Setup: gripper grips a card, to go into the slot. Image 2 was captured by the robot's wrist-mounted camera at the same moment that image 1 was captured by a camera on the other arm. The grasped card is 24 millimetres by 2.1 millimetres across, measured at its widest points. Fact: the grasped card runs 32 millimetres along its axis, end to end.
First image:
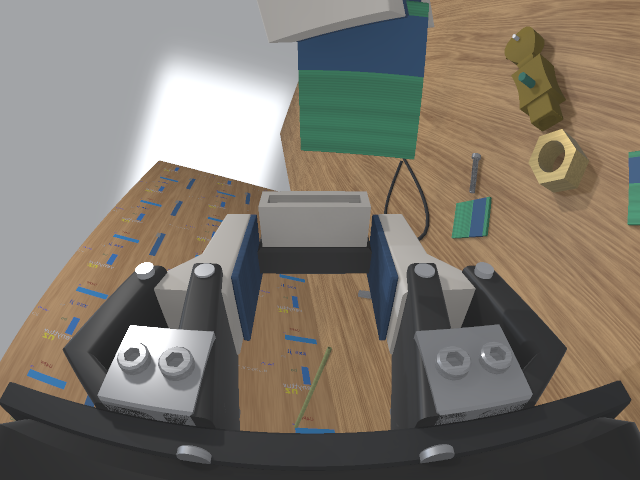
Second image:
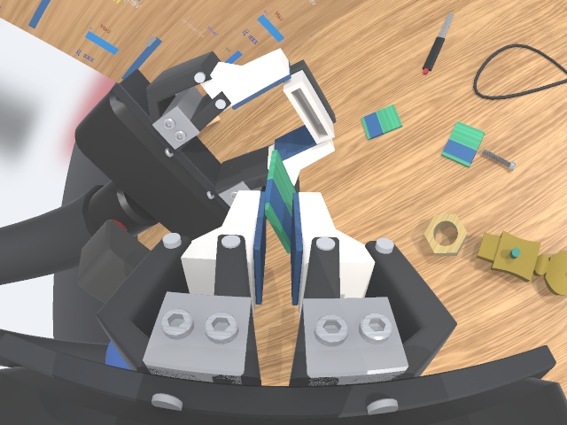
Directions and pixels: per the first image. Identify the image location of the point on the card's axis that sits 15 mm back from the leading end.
(360, 83)
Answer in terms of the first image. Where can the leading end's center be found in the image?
(357, 152)
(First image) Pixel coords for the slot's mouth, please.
(314, 198)
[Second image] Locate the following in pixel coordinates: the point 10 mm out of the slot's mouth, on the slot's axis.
(310, 126)
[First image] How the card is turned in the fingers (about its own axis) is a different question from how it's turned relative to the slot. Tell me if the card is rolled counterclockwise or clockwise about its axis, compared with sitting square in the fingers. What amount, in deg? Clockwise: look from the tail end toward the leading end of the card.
21 degrees counterclockwise
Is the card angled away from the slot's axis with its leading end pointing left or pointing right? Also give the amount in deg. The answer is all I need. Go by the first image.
1 degree right
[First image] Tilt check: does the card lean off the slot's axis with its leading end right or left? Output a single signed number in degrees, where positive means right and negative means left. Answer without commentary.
1
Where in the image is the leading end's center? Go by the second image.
(285, 172)
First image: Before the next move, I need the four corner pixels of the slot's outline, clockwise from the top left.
(269, 195), (360, 195), (361, 202), (267, 202)
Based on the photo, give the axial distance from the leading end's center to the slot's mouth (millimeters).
20.8
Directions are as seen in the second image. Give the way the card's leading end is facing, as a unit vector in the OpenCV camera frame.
[0.07, -0.73, 0.68]
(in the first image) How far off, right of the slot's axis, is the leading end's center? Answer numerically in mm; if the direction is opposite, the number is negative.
10.0
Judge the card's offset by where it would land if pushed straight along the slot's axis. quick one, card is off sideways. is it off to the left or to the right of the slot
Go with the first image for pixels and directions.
to the right
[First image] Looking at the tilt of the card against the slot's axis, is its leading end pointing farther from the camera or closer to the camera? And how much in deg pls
1 degree farther
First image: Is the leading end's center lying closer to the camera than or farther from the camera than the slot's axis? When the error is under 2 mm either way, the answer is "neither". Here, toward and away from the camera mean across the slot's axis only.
Closer
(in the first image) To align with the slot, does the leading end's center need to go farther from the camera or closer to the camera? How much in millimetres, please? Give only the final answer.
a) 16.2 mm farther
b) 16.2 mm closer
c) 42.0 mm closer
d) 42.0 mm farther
a
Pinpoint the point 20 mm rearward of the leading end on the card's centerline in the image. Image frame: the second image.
(281, 207)
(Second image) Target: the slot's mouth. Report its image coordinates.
(310, 114)
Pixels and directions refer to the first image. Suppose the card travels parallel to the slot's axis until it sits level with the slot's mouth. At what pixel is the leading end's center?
(351, 233)
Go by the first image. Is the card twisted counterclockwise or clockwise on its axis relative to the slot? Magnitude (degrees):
11 degrees clockwise
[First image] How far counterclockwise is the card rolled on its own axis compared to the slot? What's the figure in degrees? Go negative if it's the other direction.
-11
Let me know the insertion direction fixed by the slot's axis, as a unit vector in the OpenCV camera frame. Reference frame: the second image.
[0.05, -0.73, 0.68]
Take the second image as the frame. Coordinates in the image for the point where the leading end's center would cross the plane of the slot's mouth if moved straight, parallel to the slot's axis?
(287, 144)
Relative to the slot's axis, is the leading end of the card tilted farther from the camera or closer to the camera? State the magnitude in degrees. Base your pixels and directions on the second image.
0 degrees
